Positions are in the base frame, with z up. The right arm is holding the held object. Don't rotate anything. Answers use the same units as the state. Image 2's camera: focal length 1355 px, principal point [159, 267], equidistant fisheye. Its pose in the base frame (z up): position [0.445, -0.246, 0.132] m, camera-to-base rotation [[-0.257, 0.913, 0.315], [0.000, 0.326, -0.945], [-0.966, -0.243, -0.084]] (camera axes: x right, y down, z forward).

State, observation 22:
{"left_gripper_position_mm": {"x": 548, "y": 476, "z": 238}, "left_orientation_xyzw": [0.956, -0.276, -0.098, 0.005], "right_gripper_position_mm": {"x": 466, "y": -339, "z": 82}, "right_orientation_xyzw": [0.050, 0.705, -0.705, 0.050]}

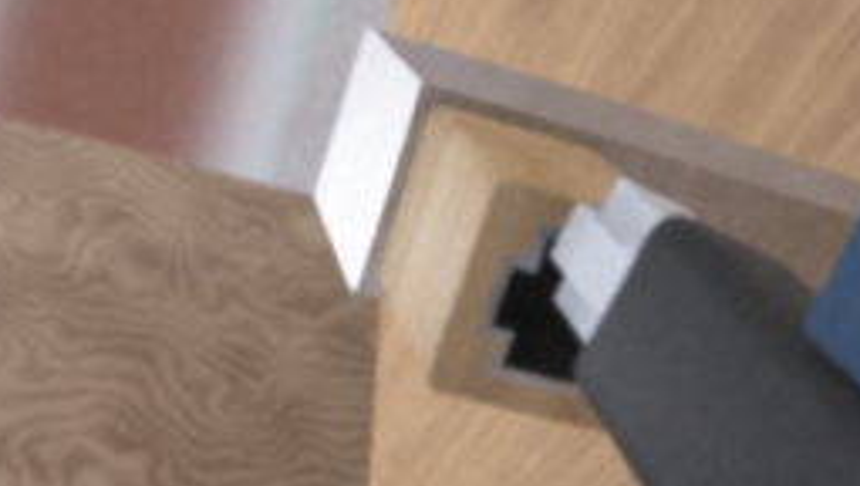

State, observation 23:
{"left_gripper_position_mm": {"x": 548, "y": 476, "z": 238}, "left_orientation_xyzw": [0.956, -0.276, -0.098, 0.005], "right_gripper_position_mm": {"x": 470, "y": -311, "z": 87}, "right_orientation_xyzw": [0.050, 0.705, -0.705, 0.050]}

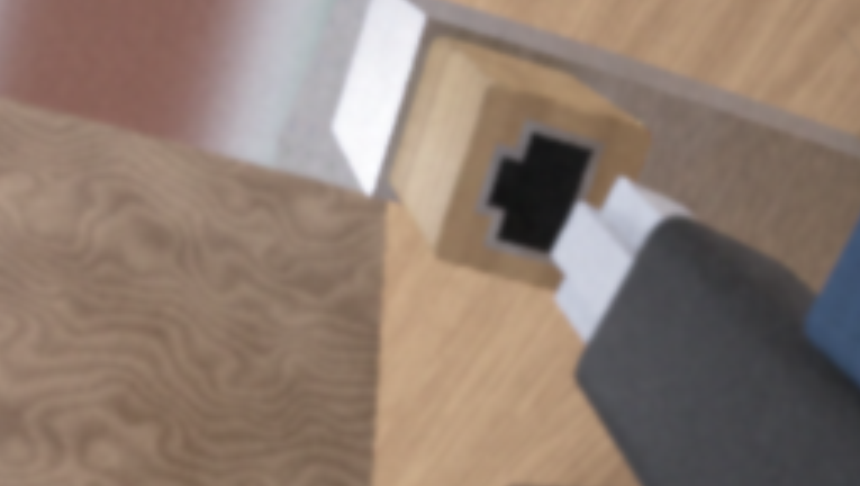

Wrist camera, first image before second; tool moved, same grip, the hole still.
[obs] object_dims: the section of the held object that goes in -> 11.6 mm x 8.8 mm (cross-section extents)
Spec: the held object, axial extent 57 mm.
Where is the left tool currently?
{"x": 548, "y": 476, "z": 238}
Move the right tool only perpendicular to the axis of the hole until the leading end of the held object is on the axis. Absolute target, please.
{"x": 473, "y": -311, "z": 84}
